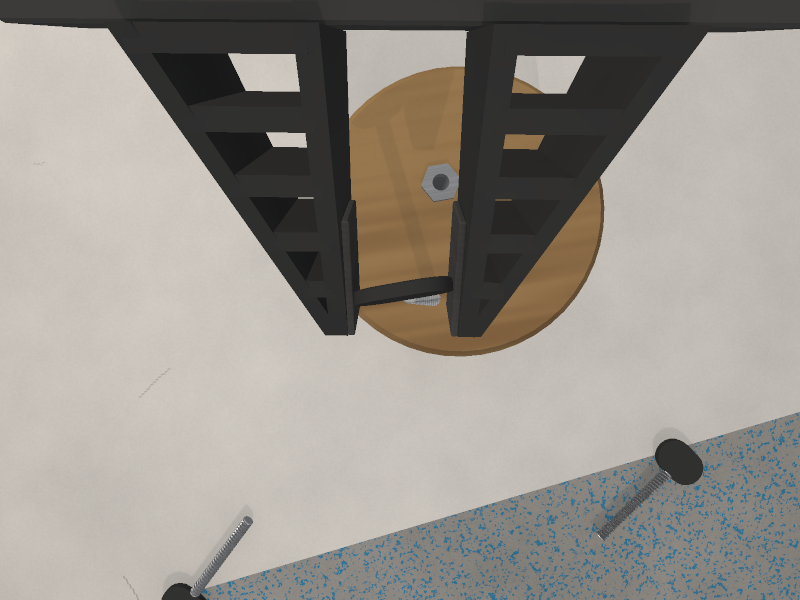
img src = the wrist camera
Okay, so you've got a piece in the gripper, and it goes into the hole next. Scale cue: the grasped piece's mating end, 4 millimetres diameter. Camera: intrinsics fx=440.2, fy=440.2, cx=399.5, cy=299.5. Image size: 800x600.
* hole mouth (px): [440, 182]
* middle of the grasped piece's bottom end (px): [433, 298]
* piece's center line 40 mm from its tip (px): [402, 291]
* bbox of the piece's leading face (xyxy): [426, 291, 440, 305]
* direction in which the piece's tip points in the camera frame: [0.21, 0.03, 0.98]
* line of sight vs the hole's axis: 14.4 deg
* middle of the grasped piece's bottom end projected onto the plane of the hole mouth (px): [433, 298]
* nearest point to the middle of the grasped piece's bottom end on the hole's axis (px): [441, 181]

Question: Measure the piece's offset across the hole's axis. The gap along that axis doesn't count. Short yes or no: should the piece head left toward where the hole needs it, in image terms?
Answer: No

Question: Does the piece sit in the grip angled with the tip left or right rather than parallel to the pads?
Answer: right

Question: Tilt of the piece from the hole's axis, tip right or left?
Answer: right

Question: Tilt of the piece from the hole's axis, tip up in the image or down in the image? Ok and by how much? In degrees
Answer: down, 2.9 deg

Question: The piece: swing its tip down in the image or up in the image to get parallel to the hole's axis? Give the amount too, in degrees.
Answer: up, 2.9 deg

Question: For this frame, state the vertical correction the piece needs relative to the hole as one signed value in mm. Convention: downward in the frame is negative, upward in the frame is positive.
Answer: +30.8 mm

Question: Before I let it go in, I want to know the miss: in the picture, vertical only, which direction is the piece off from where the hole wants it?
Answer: Down
